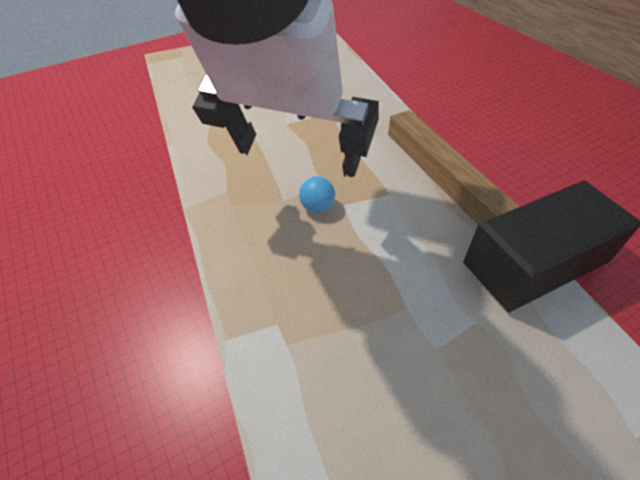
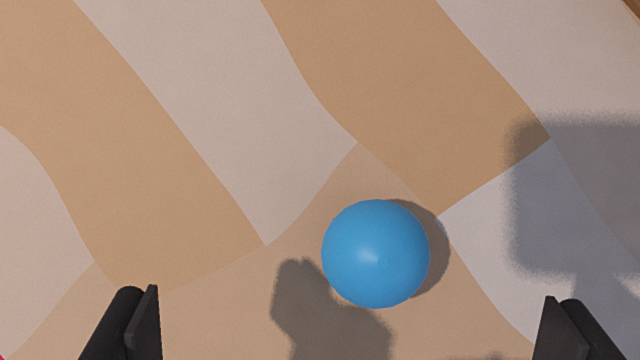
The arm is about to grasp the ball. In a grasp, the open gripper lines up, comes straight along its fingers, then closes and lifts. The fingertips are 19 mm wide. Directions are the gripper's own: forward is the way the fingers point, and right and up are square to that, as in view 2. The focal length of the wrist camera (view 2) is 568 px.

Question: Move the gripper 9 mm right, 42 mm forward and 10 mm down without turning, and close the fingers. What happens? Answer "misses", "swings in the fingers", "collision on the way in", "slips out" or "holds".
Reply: holds
